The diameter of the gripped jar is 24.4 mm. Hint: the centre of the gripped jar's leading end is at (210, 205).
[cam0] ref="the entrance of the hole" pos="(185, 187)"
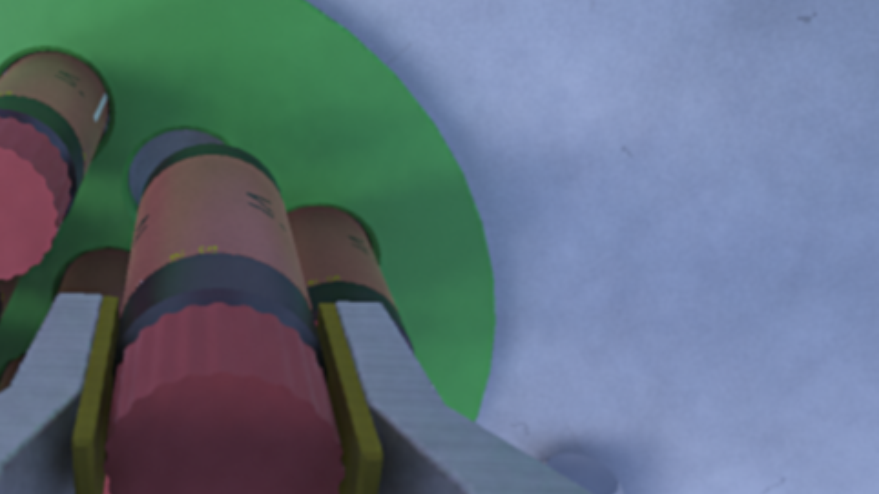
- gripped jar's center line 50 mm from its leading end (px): (218, 385)
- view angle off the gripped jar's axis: 24°
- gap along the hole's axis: 32.3 mm
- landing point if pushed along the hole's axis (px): (210, 143)
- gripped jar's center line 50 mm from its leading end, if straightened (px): (210, 385)
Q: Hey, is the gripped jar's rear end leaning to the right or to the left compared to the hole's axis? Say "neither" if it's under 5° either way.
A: neither
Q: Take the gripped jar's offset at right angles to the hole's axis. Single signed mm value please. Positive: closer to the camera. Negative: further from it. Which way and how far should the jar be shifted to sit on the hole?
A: -10.4
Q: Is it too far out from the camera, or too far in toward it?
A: Too far in toward the camera, 10.4 mm.
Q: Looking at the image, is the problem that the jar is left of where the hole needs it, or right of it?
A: It's right of it.
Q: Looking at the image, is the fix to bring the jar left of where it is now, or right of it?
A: The fix is to bring it left.
